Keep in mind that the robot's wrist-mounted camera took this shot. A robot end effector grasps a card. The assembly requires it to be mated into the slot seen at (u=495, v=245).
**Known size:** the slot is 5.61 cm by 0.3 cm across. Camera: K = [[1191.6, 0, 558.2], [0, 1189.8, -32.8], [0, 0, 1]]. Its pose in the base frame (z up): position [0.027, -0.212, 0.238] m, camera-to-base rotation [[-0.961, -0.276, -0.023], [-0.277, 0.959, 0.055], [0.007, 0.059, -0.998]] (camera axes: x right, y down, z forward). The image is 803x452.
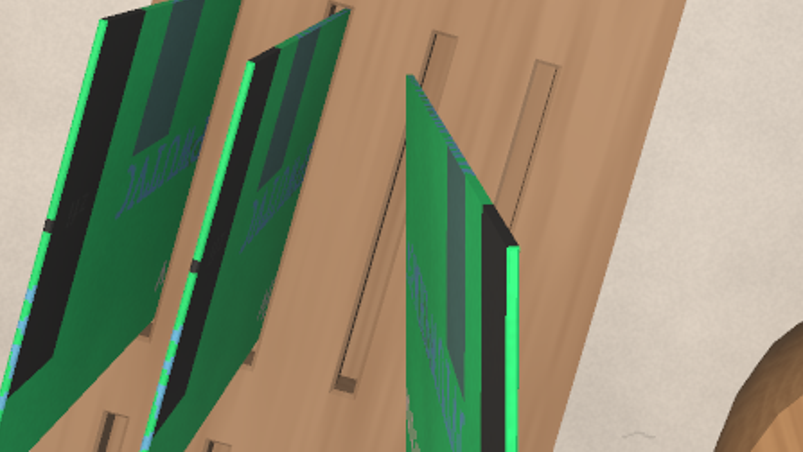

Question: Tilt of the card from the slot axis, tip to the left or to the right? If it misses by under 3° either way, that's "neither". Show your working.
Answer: Tip at (409, 266)
50 mm back along its center line: (450, 416)
If it were straight, that would be at (348, 424)
The difference has a component of 96.4 px to the right
At about 10.22 px/mm, that's 96.4 / 10.22 = 9.4 mm
Its tail end leans asin(9.4 / 50) = 11° that way, so its tip points to the left
=> left
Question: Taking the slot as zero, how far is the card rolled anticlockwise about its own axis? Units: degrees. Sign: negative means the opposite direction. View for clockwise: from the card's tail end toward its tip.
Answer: 16
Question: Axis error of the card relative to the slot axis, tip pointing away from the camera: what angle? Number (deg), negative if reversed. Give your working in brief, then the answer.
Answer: Tip at (409, 266)
50 mm back along its center line: (450, 416)
If it were straight, that would be at (348, 424)
The difference has a component of 29.5 px nearer to the camera
At about 9.96 px/mm, that's 29.5 / 9.96 = 3.0 mm
Its tail end leans asin(3.0 / 50) = 3° that way, so its tip points further from the camera
=> 3
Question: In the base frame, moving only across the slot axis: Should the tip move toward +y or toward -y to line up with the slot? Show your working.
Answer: Move to the right ≈ 11.3 mm, along [-1.00, -0.02, 0.00]
Move further from the camera ≈ -2.5 mm, along [-0.02, 1.00, 0.00]
y: 11.3 × -0.02 + -2.5 × 1.0 = -2.7 mm
=> -y
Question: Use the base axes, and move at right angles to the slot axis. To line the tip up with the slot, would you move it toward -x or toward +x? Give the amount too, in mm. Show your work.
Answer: Move to the right ≈ 11.3 mm, along [-1.00, -0.02, 0.00]
Move further from the camera ≈ -2.5 mm, along [-0.02, 1.00, 0.00]
x: 11.3 × -1.0 + -2.5 × -0.02 = -11.2 mm
=> 11.2 mm -x
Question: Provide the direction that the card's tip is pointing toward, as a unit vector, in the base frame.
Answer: [0.19, 0.06, -0.98]
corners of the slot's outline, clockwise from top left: (538, 63), (557, 68), (454, 424), (435, 418)
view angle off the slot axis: 17°
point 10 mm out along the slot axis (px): (492, 266)
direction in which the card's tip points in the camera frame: [-0.20, -0.05, 0.98]
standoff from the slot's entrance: 11.6 mm
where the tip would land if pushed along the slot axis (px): (418, 242)
